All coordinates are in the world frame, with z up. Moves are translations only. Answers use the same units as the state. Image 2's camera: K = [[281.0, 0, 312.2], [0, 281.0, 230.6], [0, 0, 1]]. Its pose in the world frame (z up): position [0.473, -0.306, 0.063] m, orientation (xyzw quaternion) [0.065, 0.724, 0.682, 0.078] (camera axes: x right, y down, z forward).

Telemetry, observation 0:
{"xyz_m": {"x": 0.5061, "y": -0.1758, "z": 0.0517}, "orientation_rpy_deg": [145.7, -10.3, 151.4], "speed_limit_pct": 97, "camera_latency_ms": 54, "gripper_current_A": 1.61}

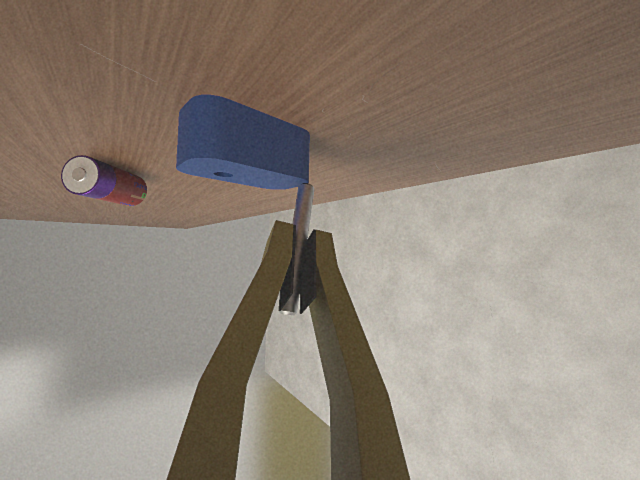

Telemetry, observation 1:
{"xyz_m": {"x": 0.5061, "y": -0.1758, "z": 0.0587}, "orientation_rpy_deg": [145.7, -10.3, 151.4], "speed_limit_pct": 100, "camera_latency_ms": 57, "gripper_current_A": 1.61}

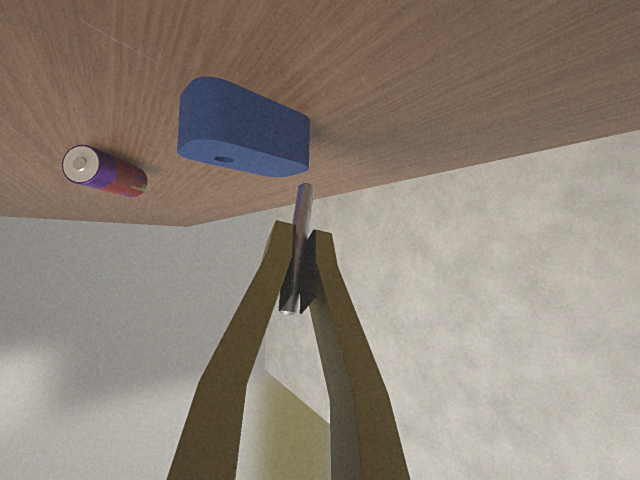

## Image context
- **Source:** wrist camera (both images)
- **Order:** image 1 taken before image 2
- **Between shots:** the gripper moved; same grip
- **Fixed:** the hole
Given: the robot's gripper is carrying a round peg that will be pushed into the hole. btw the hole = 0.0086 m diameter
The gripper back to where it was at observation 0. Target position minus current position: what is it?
{"x": 0.0000, "y": 0.0000, "z": -0.0070}

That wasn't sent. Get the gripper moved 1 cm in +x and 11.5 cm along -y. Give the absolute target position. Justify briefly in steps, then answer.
Now at {"x": 0.5061, "y": -0.1758, "z": 0.0587}
Move by {"x": 0.0100, "y": -0.1150, "z": 0.0000}
x: 0.5061 + 0.0100 = 0.5161
y: -0.1758 - 0.1150 = -0.2908
z: 0.0587 + 0.0000 = 0.0587
Final answer: {"x": 0.5161, "y": -0.2908, "z": 0.0587}
